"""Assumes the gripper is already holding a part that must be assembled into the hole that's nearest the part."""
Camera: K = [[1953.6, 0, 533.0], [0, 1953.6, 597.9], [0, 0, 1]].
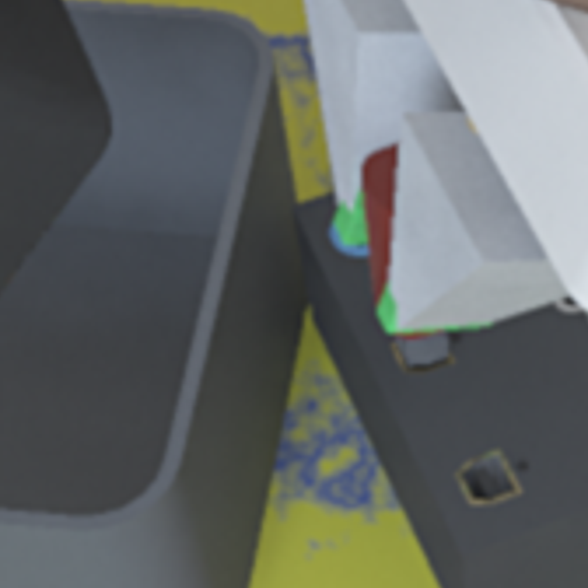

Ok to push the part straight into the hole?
Yes. It's lined up and straight, so push it straight in.
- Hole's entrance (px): (421, 350)
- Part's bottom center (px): (421, 347)
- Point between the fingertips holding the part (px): (411, 274)
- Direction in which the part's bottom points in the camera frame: [0.01, 0.50, 0.87]
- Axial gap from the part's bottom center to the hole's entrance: 1.2 mm
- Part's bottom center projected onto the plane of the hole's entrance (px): (421, 351)
